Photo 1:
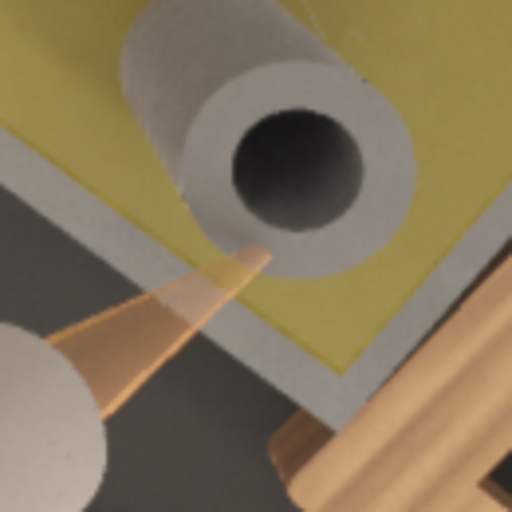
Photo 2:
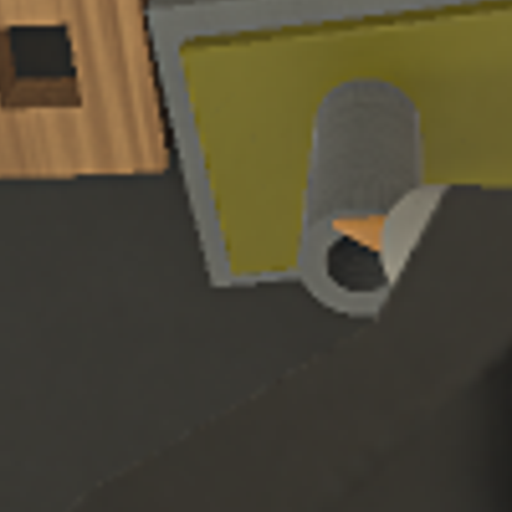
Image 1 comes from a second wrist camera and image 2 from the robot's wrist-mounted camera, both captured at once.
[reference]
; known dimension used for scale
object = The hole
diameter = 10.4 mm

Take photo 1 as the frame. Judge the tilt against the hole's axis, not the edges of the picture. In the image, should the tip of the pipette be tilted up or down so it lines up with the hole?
down
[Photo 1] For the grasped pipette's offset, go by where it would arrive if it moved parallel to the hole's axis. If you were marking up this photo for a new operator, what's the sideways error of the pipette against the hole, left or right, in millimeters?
Left, 2.7 mm
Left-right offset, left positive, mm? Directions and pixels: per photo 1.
2.7 mm
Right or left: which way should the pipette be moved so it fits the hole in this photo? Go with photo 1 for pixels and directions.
right
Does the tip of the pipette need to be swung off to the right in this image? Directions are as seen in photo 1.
No.
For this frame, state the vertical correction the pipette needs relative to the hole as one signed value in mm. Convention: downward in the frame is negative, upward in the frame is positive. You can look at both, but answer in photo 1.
+7.0 mm
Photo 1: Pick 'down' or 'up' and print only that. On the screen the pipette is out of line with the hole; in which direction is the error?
down
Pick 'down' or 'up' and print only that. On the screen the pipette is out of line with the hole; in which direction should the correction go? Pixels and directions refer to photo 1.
up
